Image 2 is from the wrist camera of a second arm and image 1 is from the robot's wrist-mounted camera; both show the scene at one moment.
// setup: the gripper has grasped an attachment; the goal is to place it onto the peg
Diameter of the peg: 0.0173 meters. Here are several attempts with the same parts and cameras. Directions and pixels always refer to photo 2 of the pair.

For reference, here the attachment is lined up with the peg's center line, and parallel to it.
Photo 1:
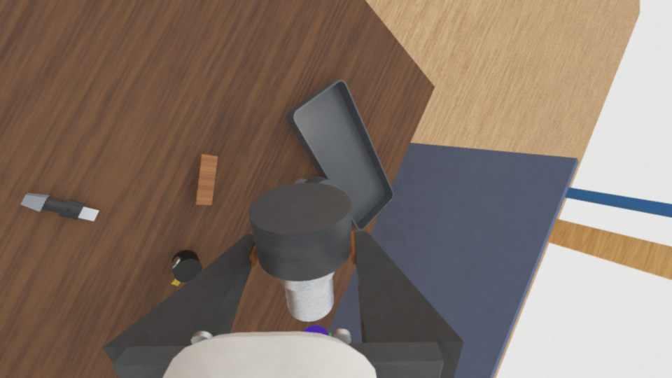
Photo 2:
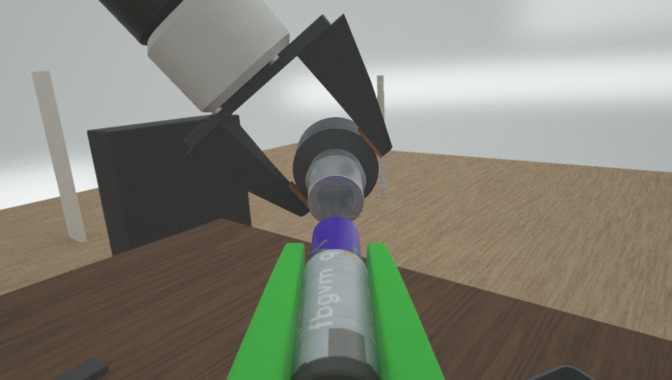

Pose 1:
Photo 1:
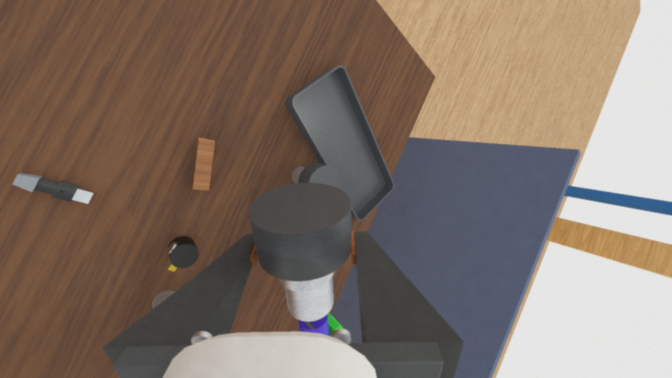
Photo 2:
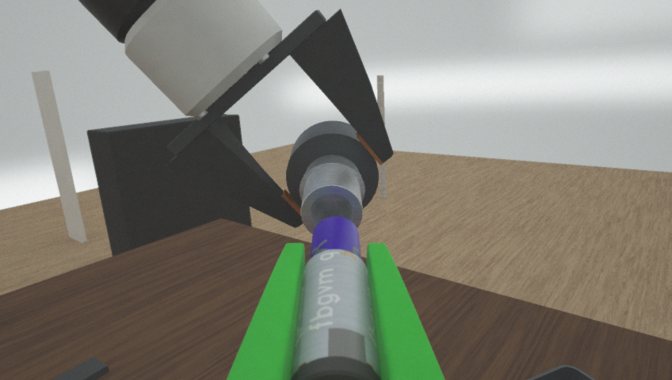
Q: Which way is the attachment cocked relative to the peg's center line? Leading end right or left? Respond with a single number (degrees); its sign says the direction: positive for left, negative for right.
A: 0.0

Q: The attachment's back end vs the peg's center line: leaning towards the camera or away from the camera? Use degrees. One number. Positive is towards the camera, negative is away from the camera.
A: 0.0

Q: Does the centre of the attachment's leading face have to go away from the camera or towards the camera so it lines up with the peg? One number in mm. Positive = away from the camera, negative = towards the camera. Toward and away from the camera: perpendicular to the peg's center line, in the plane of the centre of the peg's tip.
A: 2.2

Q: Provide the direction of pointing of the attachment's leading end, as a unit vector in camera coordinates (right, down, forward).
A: [0.00, 0.40, -0.92]

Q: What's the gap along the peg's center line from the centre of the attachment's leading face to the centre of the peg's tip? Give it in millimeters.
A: 14.8 mm

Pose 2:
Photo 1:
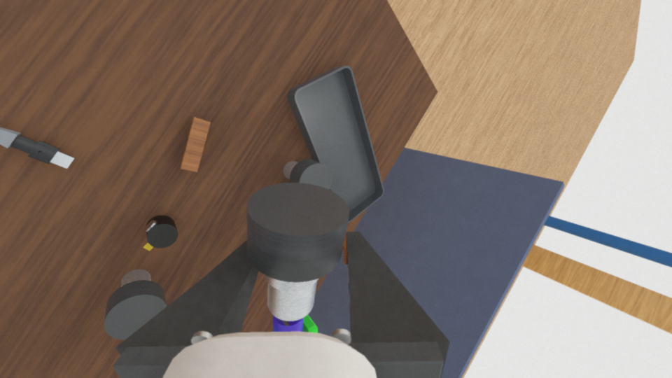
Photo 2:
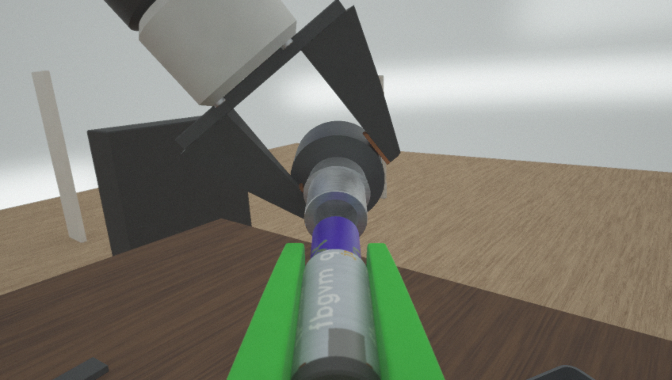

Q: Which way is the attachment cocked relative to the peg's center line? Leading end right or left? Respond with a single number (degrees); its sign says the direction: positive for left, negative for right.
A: 1.2

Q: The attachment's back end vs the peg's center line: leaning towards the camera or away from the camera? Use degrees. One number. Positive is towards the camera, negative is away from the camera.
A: 1.6

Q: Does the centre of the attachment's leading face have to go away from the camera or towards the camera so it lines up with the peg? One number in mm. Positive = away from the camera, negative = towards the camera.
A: 1.7

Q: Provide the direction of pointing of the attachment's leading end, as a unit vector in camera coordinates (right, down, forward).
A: [-0.02, 0.42, -0.91]

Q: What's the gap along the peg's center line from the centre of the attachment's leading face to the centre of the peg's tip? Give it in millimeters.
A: 10.7 mm

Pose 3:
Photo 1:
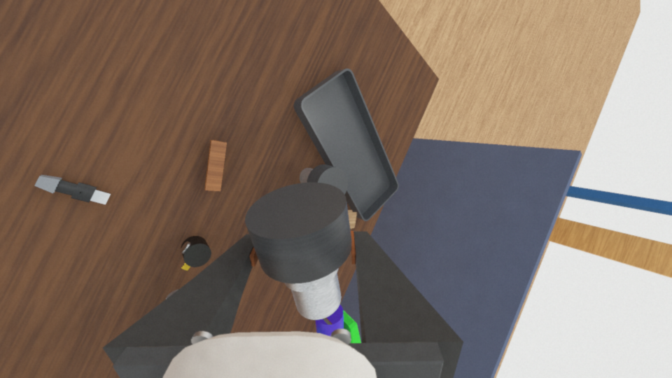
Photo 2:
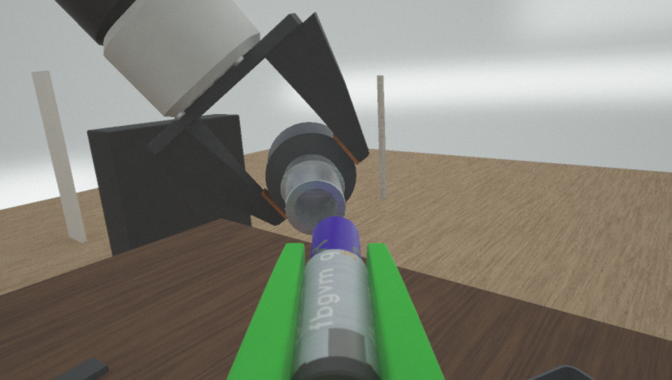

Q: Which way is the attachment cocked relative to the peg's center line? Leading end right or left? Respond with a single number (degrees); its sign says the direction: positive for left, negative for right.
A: -5.7

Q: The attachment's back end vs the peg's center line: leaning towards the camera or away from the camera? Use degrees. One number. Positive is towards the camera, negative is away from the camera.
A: -2.4

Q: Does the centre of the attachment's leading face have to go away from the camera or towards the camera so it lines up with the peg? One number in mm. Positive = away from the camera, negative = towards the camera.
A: 2.1

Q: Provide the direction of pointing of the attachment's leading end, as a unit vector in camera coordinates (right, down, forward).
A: [0.10, 0.36, -0.93]

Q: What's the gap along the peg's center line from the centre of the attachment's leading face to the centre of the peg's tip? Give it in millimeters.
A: 19.0 mm

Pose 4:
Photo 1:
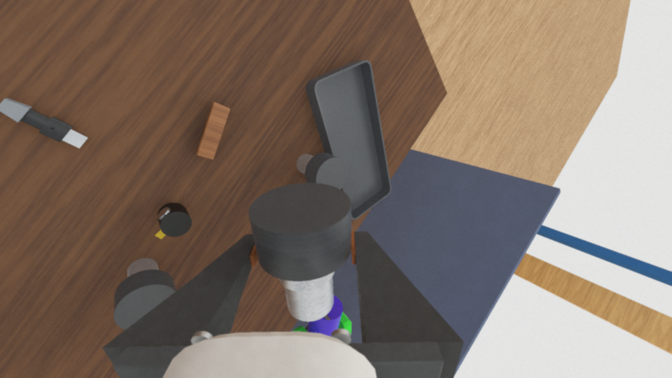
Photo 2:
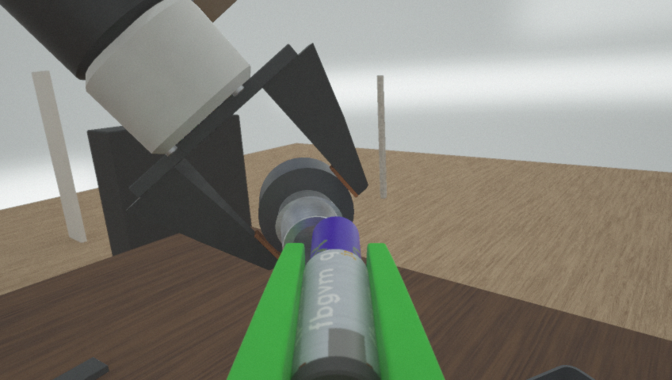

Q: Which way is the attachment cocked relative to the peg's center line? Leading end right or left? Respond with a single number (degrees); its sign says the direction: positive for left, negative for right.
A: -8.3

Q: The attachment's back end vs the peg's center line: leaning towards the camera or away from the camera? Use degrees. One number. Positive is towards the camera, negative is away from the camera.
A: -8.0

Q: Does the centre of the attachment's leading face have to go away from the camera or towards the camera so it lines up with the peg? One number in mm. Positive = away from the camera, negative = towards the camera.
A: -6.2

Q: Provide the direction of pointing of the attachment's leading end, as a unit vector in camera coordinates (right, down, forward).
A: [0.15, 0.27, -0.95]

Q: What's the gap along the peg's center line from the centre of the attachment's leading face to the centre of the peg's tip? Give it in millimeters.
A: 2.6 mm
